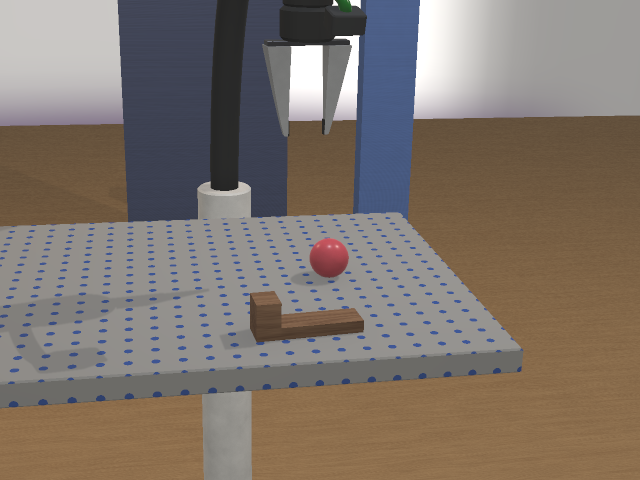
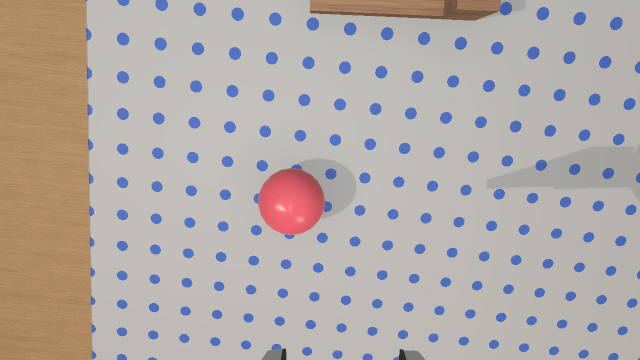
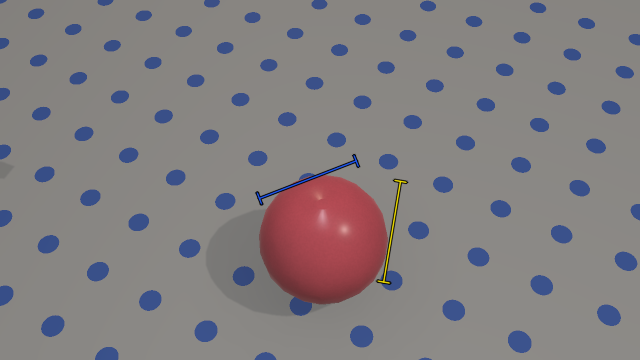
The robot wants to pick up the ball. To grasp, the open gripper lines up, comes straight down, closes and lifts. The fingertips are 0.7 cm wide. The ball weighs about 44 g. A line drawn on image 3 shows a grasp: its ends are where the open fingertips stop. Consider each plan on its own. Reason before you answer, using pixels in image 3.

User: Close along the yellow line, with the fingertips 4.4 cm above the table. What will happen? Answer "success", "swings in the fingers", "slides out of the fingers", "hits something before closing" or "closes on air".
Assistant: Open fingertips: [383, 282] and [400, 181]
Way in: clear.
Between the pads: nothing. They close 0.5 cm to the side of it.
Answer: closes on air

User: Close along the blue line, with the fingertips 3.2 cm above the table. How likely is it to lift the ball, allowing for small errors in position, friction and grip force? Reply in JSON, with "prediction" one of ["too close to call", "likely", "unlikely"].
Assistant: Open fingertips: [259, 198] and [356, 160]
Way in: clear.
The fingers overlap it by 0.7 cm from their tips.
They only catch its edge, so the first finger pushes it aside.
Answer: {"prediction": "unlikely"}
